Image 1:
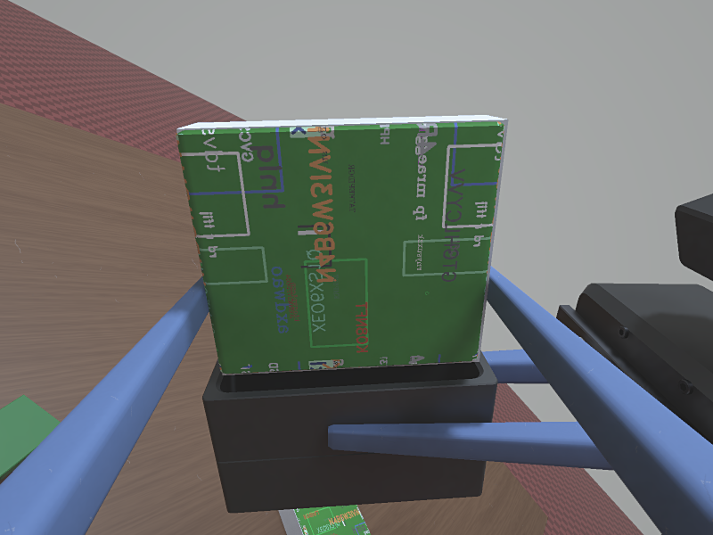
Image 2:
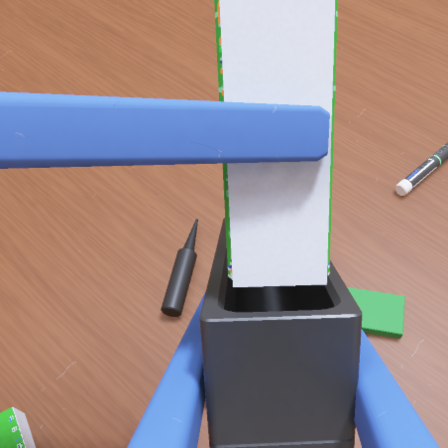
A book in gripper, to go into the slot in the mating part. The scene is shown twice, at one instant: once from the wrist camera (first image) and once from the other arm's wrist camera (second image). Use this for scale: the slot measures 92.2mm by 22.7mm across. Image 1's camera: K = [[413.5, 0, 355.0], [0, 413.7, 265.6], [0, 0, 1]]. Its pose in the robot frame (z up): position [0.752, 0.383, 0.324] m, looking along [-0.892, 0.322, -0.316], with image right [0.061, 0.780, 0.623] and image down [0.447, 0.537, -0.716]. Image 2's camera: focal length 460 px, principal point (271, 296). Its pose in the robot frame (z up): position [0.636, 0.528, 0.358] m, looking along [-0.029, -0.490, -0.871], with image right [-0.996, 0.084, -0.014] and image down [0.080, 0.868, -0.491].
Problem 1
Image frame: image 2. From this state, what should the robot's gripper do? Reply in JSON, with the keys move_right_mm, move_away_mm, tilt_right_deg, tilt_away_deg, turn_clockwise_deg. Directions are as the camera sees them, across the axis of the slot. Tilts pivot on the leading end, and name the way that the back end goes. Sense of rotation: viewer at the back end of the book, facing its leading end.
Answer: {"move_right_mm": 0.0, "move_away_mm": 0.0, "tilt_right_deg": 0, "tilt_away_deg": 0, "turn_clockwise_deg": 0}

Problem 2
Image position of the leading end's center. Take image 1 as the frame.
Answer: (349, 352)

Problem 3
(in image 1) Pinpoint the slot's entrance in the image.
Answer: (350, 362)

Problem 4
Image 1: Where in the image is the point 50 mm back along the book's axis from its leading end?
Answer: (345, 221)

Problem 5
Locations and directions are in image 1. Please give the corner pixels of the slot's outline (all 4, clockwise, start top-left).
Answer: (231, 351), (464, 339), (483, 375), (216, 390)

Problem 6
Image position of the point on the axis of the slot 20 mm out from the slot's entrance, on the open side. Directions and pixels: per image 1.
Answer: (348, 316)

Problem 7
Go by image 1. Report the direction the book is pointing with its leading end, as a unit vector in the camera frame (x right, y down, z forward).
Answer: [0.02, 0.91, 0.40]

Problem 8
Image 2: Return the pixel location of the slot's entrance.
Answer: (269, 248)

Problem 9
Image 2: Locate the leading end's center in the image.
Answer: (269, 233)

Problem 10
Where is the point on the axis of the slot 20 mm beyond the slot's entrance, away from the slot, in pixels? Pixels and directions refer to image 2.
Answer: (268, 177)

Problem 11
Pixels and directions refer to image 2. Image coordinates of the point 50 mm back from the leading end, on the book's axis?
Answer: (266, 34)

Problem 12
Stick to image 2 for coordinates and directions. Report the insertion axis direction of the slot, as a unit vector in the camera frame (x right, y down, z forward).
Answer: [0.01, 0.94, 0.35]

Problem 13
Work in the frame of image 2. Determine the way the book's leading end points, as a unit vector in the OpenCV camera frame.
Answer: [0.01, 0.93, 0.36]

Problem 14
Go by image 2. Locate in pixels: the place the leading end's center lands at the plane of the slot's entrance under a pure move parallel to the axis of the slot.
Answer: (269, 248)

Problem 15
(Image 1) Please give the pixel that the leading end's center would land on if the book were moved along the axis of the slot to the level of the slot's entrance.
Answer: (350, 362)
